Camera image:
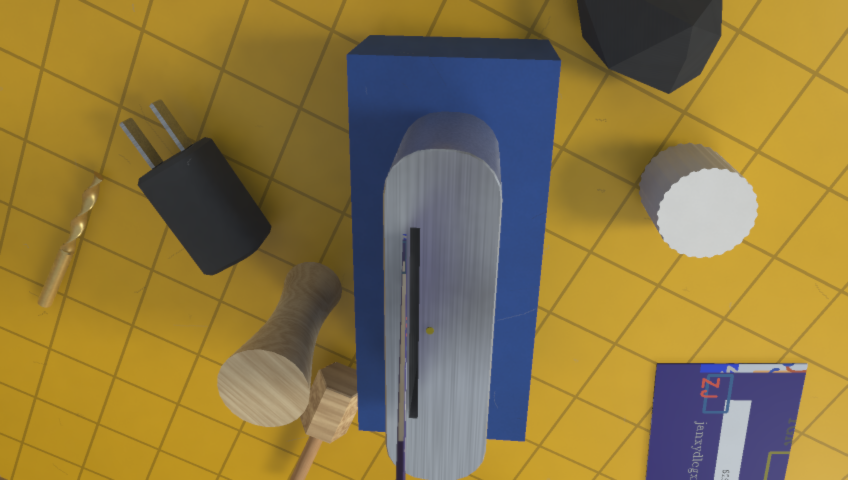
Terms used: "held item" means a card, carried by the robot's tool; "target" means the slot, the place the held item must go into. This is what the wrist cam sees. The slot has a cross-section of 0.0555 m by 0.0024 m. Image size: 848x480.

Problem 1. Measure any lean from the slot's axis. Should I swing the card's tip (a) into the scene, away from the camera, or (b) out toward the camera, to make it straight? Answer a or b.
b

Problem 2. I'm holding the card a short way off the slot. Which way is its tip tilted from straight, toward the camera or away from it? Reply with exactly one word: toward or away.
away
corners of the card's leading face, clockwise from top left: (402, 239), (406, 239), (406, 419), (402, 419)
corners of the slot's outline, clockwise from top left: (409, 227), (420, 227), (417, 418), (408, 417)

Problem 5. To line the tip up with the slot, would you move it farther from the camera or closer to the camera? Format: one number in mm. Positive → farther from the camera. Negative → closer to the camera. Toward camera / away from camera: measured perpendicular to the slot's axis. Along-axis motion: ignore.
-1.2

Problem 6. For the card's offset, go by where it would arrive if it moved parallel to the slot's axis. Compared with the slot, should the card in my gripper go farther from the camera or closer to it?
It should go closer to the camera.
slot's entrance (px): (414, 329)

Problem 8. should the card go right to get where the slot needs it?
yes

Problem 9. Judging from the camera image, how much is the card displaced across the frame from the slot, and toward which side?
2.1 mm toward the left
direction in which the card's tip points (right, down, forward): [-0.02, -0.37, 0.93]

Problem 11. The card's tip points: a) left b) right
a

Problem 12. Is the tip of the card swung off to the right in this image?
No.
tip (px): (404, 334)
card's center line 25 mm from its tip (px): (403, 392)

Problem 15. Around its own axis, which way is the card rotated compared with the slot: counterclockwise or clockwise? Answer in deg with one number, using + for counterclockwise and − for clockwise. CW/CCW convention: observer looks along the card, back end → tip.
0
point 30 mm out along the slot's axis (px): (400, 404)
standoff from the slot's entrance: 1.3 mm
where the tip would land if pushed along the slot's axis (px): (405, 331)
